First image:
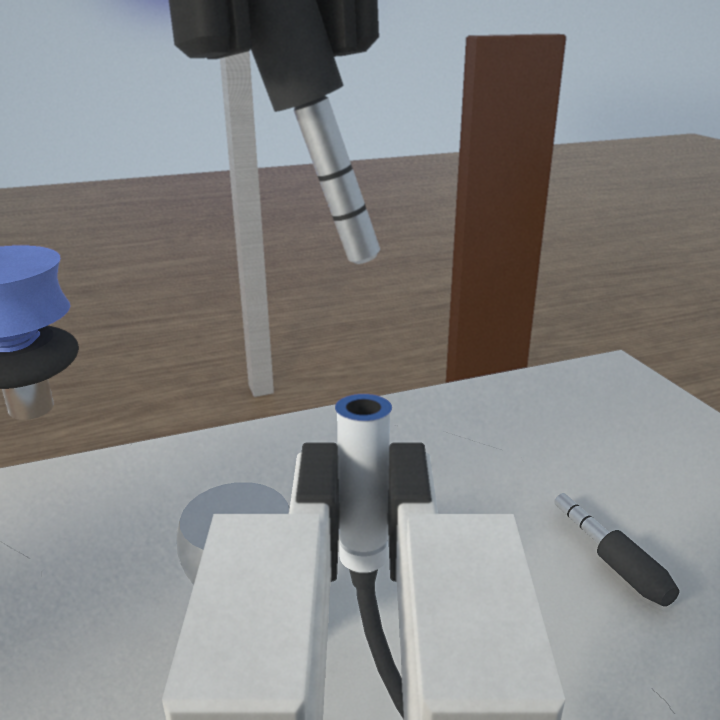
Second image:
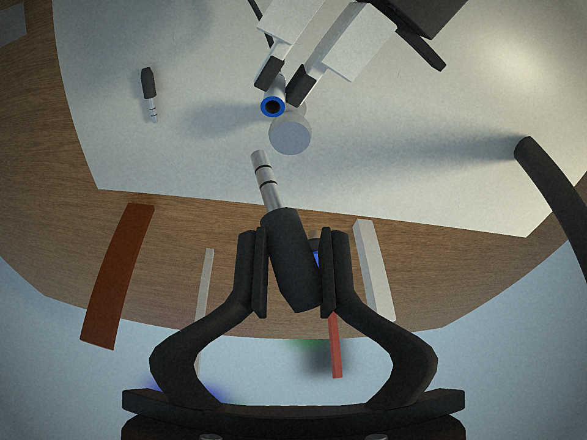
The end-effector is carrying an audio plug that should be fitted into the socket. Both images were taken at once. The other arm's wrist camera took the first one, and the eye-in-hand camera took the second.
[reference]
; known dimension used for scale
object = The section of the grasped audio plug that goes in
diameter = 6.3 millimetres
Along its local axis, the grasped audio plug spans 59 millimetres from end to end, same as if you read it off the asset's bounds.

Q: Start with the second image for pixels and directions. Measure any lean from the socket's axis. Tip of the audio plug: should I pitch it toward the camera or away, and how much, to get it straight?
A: Away, 3.9°

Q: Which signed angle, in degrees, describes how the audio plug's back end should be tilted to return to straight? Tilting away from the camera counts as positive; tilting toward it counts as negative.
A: -3.9°

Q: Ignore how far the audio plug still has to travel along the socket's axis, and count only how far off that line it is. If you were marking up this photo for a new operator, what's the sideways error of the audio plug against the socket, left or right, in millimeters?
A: Left, 3 mm

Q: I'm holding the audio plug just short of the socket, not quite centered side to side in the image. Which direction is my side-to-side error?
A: Leftward.

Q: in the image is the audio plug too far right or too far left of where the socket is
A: too far left

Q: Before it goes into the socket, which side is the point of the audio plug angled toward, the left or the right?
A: It's angled toward the left.

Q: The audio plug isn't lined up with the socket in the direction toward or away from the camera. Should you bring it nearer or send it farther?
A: Nearer

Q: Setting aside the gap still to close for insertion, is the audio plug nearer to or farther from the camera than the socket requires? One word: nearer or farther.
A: farther

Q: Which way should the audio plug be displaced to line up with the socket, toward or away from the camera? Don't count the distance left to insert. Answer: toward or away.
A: toward
